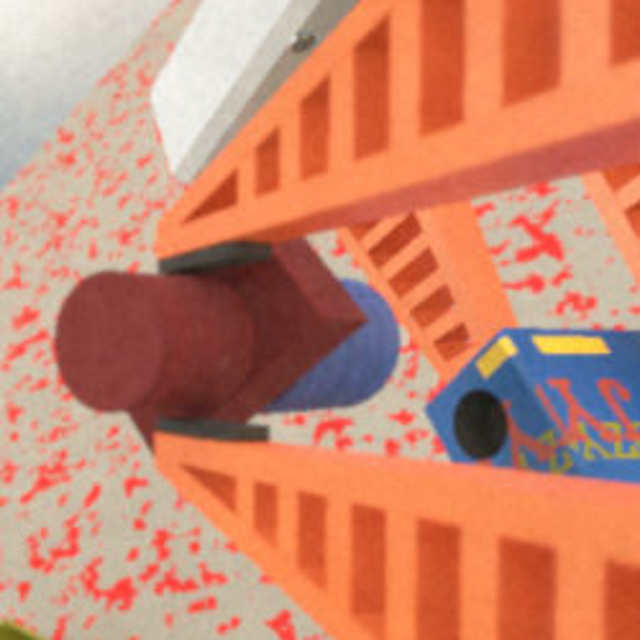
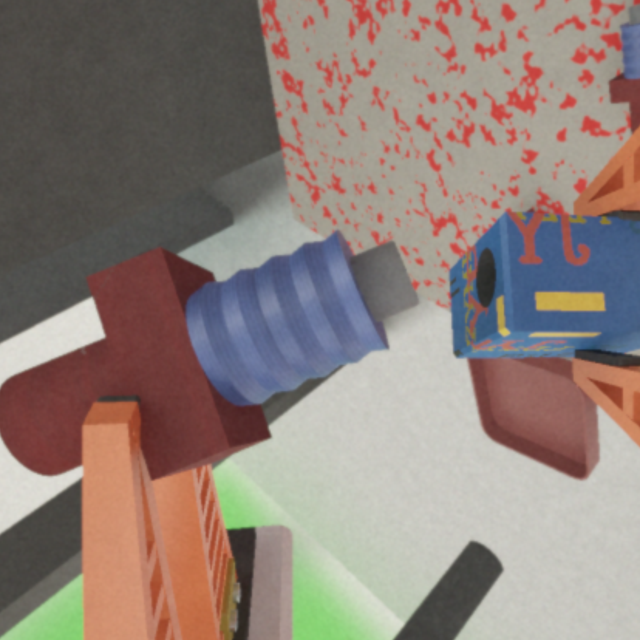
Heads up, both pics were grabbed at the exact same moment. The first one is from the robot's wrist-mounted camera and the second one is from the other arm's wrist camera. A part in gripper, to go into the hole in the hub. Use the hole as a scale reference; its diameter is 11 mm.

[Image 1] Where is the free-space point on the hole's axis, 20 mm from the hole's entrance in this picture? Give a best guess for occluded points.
[365, 426]
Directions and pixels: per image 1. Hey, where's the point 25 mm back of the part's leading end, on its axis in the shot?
[267, 343]
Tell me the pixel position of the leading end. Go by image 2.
[407, 272]
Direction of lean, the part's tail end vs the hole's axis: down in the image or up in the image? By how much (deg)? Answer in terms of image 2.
24° down
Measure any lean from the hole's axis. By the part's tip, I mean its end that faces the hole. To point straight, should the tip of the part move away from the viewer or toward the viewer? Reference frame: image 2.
away
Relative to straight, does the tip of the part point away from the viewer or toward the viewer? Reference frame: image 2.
toward
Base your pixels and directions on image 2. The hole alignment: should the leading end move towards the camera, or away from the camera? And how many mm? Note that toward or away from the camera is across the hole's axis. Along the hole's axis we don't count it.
13.6 mm away
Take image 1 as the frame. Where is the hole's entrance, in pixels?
[479, 424]
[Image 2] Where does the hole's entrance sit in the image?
[485, 277]
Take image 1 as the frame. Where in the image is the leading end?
[357, 343]
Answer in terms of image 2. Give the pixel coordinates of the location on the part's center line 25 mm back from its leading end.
[252, 336]
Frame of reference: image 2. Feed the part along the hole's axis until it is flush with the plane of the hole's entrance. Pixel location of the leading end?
[513, 274]
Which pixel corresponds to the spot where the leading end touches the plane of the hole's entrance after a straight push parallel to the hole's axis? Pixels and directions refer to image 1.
[452, 344]
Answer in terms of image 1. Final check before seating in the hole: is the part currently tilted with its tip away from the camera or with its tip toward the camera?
It is tilted with its tip 26° away from the camera.
